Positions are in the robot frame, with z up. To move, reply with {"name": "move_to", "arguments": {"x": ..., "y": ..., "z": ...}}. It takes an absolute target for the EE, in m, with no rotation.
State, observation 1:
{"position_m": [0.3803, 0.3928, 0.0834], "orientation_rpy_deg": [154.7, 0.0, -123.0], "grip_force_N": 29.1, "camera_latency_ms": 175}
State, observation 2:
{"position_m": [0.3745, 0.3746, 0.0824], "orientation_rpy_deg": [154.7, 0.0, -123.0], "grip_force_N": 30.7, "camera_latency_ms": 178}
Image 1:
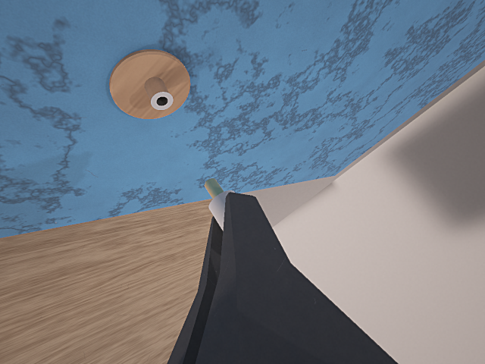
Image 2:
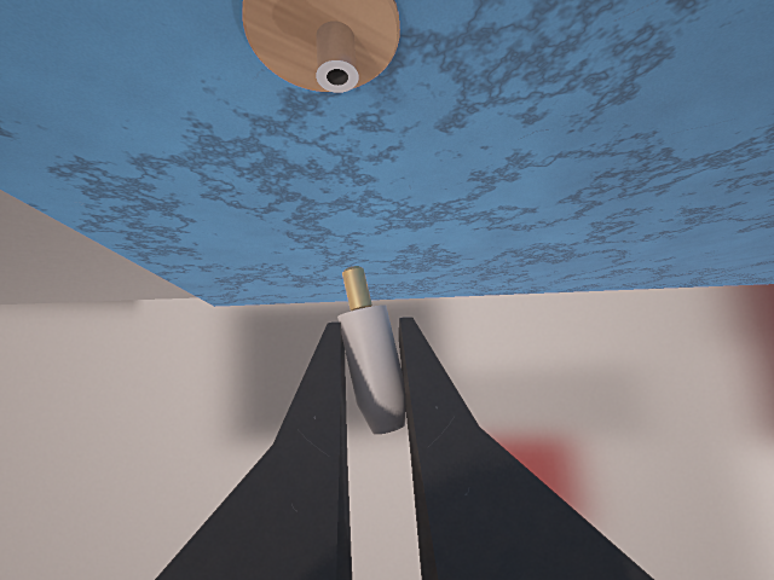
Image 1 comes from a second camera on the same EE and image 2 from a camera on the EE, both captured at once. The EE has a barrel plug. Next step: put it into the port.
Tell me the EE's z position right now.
0.0824
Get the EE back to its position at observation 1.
{"name": "move_to", "arguments": {"x": 0.3803, "y": 0.3928, "z": 0.0834}}
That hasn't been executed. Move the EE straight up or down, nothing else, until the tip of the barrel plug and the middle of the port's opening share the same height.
{"name": "move_to", "arguments": {"x": 0.3745, "y": 0.3746, "z": 0.0307}}
